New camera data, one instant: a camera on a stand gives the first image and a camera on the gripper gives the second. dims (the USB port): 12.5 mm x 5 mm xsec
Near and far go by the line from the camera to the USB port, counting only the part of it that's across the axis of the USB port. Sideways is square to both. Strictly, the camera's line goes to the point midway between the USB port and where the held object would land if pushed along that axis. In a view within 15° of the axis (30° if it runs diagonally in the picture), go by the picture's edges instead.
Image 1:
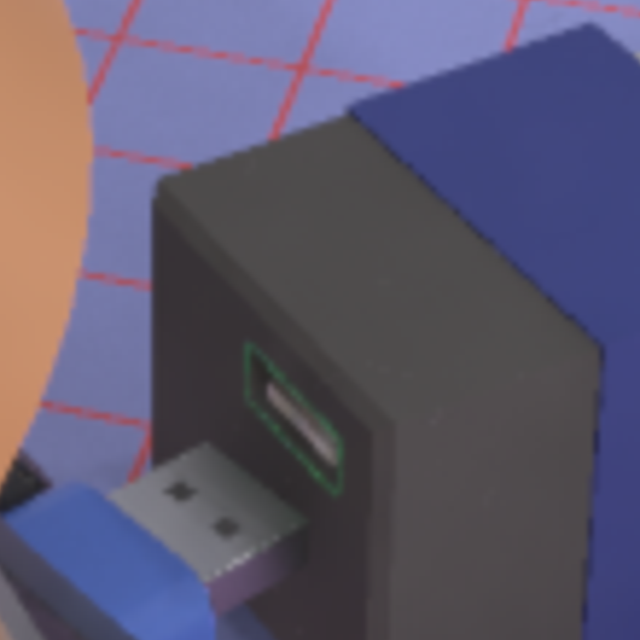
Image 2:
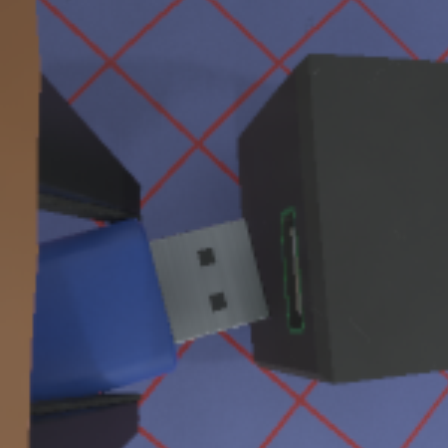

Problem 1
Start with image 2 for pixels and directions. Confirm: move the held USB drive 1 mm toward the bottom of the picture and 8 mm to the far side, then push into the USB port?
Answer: Not yet. That move goes the wrong way. Tilt the held USB drive's rear end 10.1° toward the top of the picture, pivoting on its leading end. Move the held USB drive 1 mm toward the bottom of the picture and 8 mm to the near side. Then guide it straight in.
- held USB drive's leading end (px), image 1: (258,501)
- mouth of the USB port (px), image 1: (292,417)
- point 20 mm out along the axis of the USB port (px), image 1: (64,502)
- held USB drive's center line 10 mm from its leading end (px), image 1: (160,556)
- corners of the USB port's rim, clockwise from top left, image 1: (249,346), (337,439), (336,491), (248,396)
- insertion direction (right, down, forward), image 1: [0.90, -0.24, 0.36]
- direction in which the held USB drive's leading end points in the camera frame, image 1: [0.81, -0.30, 0.50]
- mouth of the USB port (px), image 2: (291,271)
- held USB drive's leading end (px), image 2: (254,268)
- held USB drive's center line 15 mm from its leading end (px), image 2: (132,300)
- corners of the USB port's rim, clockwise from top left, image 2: (281,217), (293,210), (302,328), (290,328)
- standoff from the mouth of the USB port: 2 mm
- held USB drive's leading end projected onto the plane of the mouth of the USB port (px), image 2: (272,267)
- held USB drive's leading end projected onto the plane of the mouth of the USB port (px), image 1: (283,492)
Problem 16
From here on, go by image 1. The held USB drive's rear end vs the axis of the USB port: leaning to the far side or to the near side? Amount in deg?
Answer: near side, 7.5°
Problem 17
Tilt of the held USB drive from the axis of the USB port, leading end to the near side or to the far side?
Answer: far side
